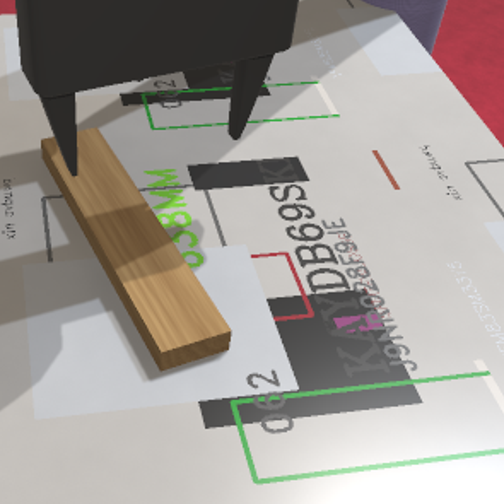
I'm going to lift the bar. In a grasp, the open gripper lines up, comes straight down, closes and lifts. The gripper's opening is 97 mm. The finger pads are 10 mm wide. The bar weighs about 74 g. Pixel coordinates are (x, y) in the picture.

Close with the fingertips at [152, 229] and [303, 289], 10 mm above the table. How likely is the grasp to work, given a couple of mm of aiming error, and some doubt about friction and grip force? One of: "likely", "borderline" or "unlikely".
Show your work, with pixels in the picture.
Way in: a finger hits the bar at [154, 218].
Answer: unlikely
